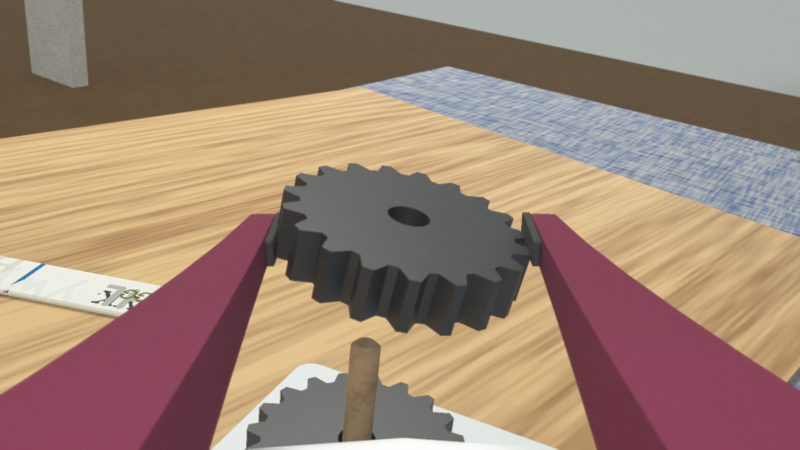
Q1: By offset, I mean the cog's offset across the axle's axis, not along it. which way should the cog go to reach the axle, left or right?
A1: left
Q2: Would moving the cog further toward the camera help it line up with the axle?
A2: Yes
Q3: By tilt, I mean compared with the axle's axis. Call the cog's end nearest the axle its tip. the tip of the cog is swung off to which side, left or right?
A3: left
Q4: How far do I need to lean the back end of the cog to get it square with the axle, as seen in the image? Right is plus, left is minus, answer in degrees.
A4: -7°
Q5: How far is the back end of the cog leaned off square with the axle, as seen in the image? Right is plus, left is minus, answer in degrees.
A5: 7°
